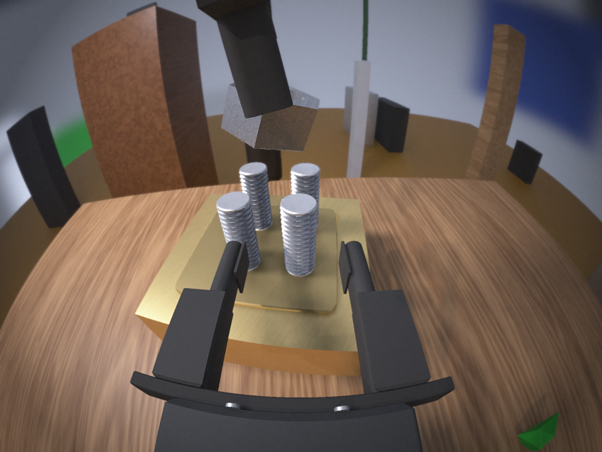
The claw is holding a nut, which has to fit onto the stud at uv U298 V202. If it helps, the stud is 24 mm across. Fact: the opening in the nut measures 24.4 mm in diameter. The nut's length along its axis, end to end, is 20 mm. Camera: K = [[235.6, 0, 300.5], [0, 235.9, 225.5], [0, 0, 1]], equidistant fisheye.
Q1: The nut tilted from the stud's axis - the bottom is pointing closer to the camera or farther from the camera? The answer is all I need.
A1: Farther
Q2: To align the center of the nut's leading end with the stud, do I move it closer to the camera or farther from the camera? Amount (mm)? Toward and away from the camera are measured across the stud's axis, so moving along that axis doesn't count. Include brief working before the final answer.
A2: Bottom at (266, 130), stud at (298, 202)
Gap along the axis ≈ 49.7 mm
Pushed straight on, it lands at (274, 214)
Its miss has a component of 10.5 px closer to the camera
Scale that way ≈ 0.94 px/mm
Offset = 10.5 / 0.94 = 11.2 mm
Answer: 11.2 mm farther
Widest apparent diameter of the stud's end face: 35 px
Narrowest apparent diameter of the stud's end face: 19 px
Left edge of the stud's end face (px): (281, 203)
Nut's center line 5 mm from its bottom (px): (269, 121)
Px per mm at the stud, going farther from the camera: 0.9
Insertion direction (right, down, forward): [0.01, 0.78, 0.63]
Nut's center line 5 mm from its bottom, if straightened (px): (266, 121)
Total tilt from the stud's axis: 19°
